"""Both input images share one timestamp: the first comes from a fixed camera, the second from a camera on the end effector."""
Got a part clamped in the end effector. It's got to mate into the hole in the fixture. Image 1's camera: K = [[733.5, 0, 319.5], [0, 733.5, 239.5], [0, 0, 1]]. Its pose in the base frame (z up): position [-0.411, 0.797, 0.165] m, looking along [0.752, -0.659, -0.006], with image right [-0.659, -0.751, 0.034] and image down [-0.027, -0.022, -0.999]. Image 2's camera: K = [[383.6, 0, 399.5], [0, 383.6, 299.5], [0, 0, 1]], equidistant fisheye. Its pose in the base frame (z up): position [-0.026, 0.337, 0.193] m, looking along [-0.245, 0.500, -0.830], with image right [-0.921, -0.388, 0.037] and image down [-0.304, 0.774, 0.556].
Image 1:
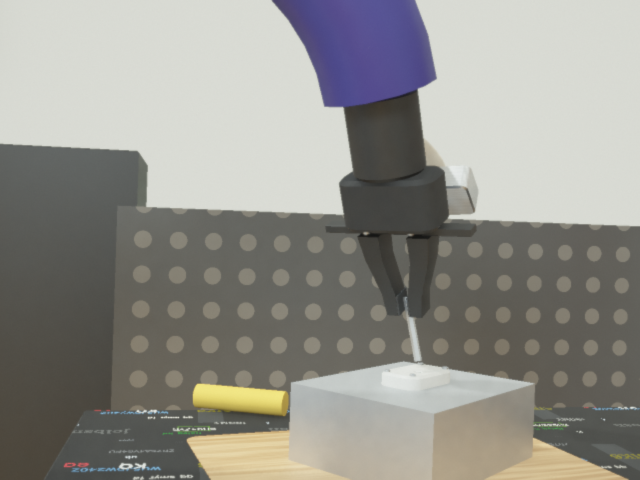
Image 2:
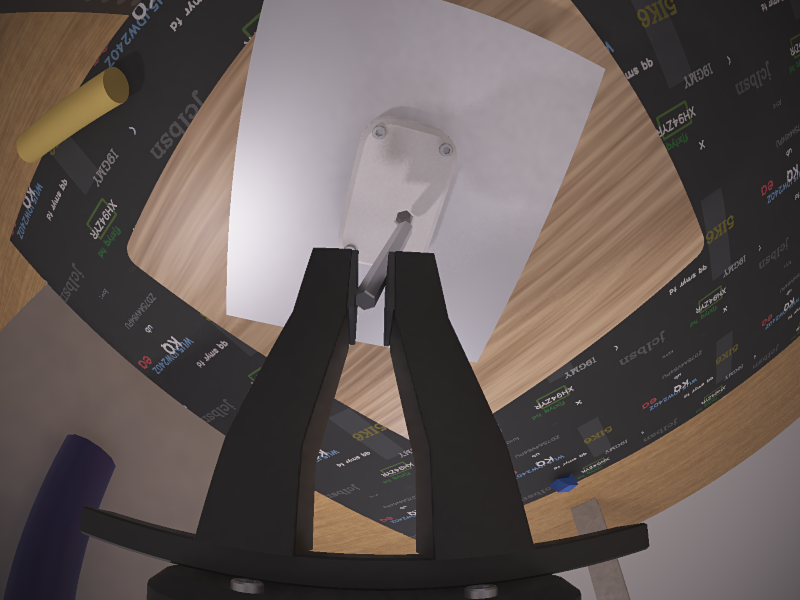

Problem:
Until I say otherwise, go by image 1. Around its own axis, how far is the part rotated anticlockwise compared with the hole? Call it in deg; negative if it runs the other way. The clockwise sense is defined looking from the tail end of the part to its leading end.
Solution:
10.7
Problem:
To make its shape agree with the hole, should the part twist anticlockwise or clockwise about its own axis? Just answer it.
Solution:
Clockwise
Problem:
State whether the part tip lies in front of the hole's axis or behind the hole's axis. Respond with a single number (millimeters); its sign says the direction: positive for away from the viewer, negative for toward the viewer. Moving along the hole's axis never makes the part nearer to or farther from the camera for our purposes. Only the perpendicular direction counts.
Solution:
-0.1
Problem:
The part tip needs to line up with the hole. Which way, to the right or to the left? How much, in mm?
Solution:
0.1 mm right
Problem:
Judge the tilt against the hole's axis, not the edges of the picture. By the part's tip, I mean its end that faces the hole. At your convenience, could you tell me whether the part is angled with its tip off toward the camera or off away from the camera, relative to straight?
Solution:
Toward
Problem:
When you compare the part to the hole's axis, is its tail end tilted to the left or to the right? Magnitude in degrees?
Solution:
12.3° left
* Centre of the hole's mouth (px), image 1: (417, 371)
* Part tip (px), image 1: (418, 360)
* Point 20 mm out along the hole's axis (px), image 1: (418, 345)
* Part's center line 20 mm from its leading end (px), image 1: (413, 334)
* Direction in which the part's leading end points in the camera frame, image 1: [0.16, 0.98, -0.15]
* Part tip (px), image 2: (405, 228)
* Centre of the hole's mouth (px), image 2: (404, 218)
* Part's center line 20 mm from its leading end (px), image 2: (392, 251)
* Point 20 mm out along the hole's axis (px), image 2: (407, 243)
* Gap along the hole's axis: 8.2 mm
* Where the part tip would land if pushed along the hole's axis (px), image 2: (404, 219)
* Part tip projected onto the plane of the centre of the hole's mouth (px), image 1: (417, 371)
